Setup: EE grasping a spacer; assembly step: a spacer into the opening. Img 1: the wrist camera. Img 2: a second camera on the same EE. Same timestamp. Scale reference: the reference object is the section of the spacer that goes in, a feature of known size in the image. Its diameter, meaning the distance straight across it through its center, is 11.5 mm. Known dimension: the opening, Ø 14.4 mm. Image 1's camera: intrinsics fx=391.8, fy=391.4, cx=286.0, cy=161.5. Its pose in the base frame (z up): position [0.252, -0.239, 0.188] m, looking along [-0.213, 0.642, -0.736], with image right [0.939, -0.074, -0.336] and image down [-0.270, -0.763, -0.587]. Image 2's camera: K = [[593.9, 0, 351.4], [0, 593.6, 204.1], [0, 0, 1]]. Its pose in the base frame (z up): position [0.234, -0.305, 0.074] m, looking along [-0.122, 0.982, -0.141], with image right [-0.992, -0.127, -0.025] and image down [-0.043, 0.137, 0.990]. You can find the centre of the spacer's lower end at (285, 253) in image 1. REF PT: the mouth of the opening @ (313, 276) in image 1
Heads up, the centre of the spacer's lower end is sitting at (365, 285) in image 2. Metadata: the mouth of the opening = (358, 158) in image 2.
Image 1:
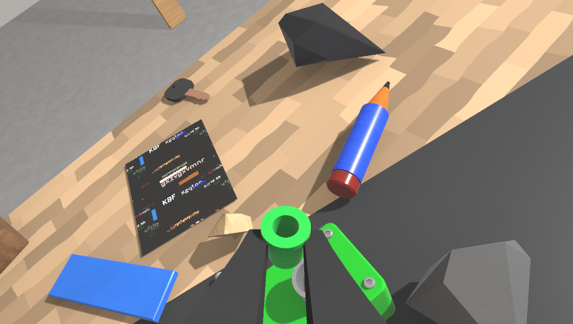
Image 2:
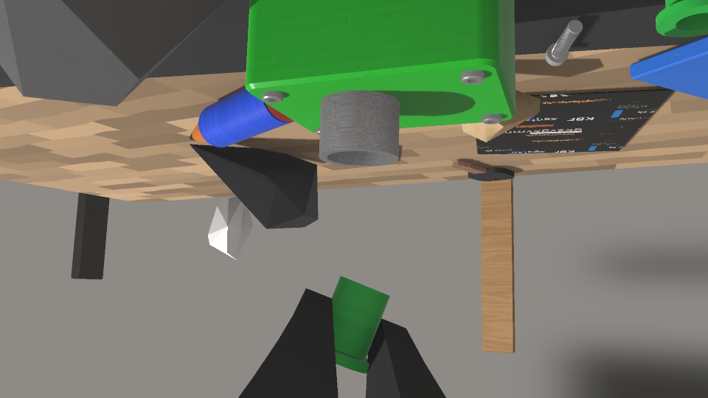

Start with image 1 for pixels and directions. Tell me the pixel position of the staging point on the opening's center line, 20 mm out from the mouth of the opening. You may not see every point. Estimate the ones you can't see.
(297, 255)
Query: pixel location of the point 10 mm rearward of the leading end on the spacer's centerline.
(285, 237)
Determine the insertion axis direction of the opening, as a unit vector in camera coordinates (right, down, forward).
[0.34, 0.59, 0.74]
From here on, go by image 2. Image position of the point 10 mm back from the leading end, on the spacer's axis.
(347, 329)
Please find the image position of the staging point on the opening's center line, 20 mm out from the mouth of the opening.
(356, 247)
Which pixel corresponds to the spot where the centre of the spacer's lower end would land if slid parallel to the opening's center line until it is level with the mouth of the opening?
(368, 156)
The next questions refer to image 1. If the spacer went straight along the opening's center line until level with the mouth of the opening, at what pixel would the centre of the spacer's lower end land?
(310, 283)
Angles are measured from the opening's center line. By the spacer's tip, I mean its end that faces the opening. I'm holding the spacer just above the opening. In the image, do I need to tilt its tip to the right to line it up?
Yes
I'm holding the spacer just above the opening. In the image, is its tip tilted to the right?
No
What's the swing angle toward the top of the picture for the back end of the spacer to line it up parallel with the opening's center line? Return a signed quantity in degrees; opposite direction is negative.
-5
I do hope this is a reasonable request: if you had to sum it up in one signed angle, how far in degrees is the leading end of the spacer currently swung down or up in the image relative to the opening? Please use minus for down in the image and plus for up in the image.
-5°
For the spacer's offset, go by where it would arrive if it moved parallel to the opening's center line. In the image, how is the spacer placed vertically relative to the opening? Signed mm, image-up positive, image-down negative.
-2.9 mm
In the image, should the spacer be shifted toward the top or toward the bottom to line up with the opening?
Toward the top
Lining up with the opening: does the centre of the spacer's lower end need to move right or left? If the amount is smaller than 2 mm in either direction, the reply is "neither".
neither
